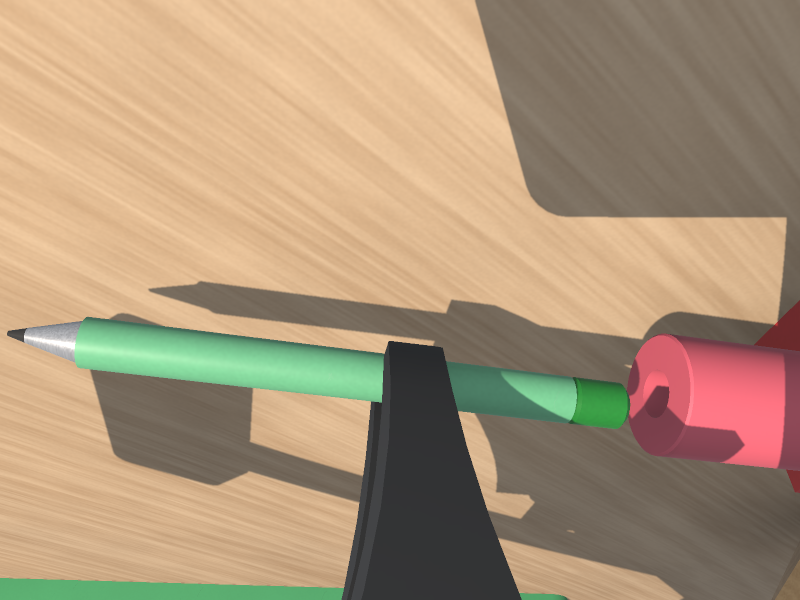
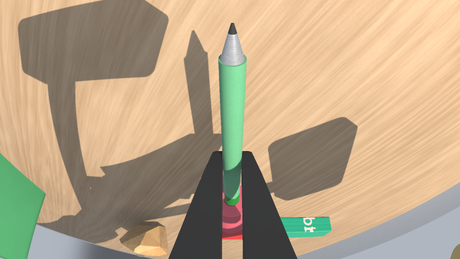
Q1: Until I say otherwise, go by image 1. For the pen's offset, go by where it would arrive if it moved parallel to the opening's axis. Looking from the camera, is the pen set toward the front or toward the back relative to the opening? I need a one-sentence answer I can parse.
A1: It is set toward the front.
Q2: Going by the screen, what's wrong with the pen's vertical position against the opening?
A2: It's low
